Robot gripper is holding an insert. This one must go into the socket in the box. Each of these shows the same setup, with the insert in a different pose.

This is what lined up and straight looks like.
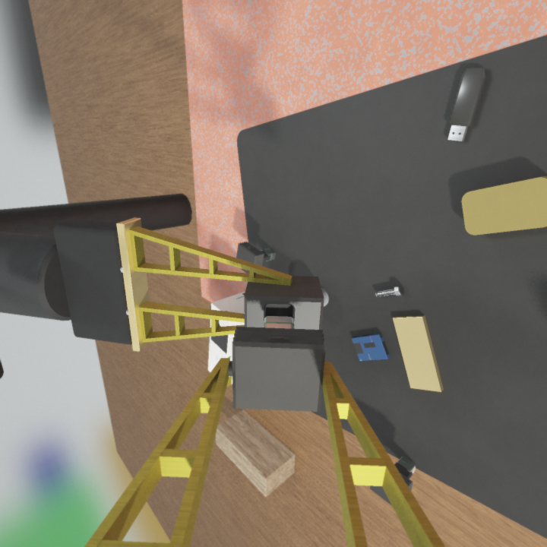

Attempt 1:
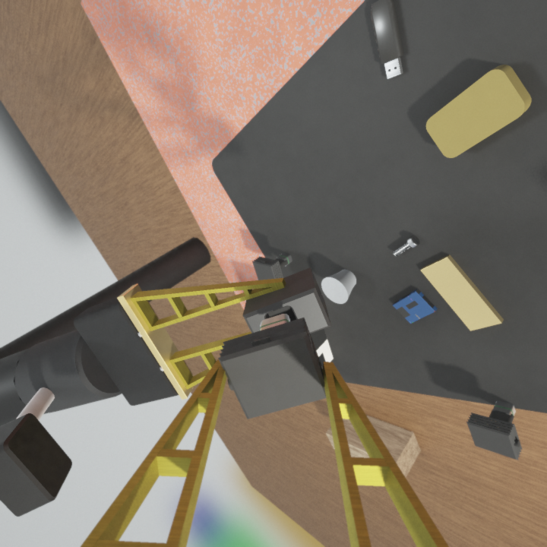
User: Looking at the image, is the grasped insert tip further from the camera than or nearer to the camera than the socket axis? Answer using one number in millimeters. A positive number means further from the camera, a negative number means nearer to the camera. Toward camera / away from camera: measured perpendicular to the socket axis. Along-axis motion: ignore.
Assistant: -4.3

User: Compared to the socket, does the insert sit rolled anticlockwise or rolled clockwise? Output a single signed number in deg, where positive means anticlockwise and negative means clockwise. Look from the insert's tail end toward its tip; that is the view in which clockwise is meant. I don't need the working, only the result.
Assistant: -4

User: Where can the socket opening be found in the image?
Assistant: x=281, y=319

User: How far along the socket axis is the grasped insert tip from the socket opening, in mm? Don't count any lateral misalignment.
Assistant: 16.2 mm
